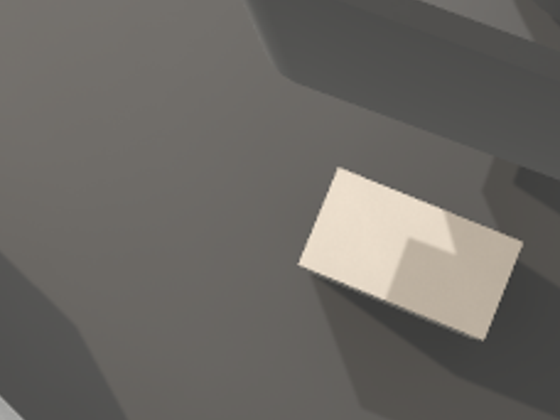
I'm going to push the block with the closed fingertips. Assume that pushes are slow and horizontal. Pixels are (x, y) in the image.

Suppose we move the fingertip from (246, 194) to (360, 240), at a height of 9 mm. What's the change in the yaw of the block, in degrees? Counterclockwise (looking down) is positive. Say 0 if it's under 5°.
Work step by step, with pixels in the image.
In the image, it goes mostly right.
The center of mass is at (409, 258).
The push's line passes through the center of mass.
Pushing right, through the center of mass, slides it with almost no turn.
Answer: 0
